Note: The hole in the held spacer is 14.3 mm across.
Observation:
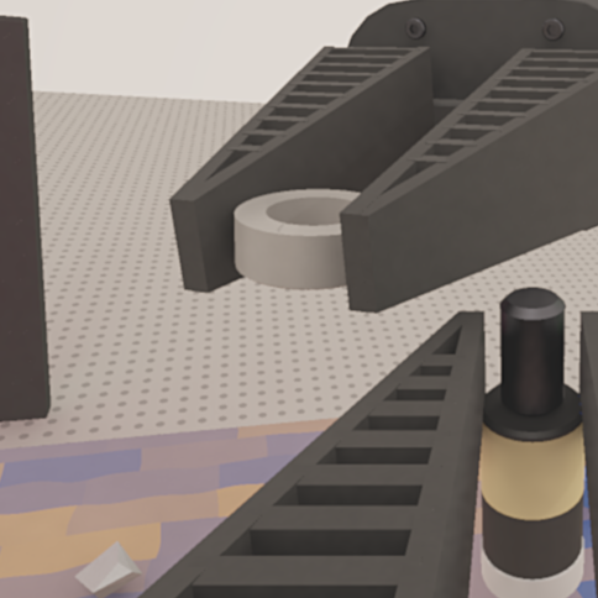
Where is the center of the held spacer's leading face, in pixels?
(316, 260)
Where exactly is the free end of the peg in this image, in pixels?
(532, 297)
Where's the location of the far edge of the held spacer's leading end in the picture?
(324, 236)
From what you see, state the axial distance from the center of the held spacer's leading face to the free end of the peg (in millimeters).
4.5
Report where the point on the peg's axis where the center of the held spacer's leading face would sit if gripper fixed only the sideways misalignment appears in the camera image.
(532, 269)
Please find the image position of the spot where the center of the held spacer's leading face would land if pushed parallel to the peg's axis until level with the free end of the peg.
(318, 288)
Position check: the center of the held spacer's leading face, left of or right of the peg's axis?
left
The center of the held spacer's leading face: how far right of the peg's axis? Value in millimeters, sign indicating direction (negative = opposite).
-31.7
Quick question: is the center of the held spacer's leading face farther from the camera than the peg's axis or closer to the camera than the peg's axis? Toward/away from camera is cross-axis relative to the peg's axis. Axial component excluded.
farther
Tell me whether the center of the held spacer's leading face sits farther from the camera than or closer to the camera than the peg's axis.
farther
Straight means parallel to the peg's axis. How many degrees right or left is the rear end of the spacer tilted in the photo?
4.2° right.
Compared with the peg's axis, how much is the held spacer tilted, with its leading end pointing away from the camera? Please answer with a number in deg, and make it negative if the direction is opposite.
-1.2
